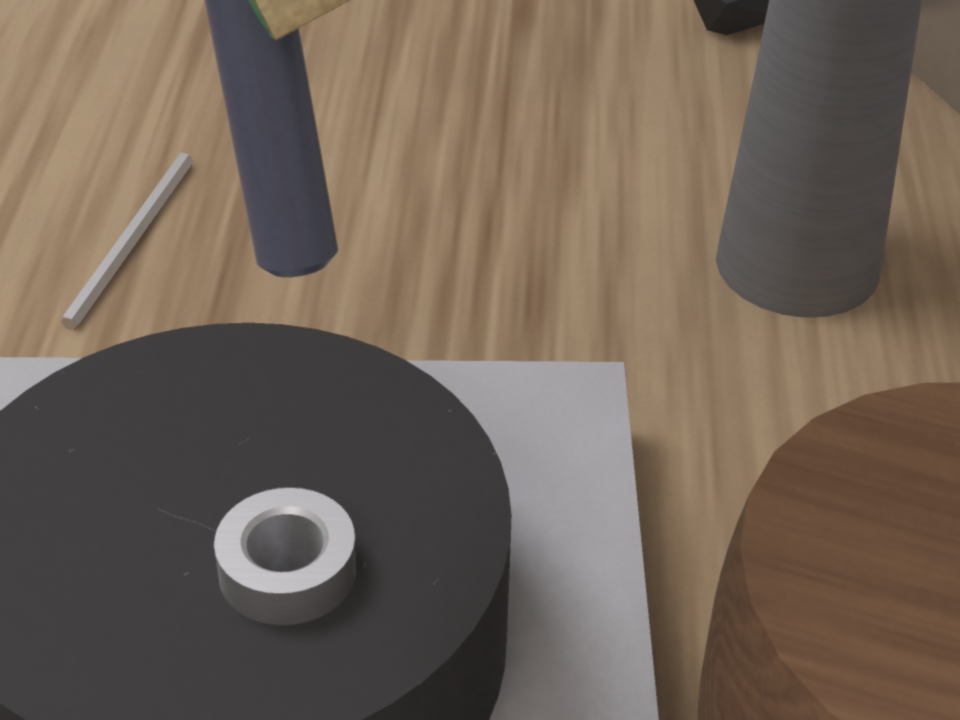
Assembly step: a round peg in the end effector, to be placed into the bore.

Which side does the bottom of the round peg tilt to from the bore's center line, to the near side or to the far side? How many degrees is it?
Near side, 20°
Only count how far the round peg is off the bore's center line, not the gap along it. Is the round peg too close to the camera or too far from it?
Too close
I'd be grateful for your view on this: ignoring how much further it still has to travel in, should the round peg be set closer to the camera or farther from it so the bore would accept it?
farther
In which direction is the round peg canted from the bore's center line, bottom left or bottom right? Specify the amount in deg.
Right, 6°
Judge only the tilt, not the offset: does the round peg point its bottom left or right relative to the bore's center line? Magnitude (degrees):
Right, 6°
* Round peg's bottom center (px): x=299, y=266
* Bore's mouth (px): x=284, y=538
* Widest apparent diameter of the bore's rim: 78 px
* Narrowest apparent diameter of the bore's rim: 57 px
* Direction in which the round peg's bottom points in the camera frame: [0.13, 0.91, 0.40]
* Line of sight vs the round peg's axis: 70°
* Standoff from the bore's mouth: 49.8 mm
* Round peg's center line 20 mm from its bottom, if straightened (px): x=288, y=124
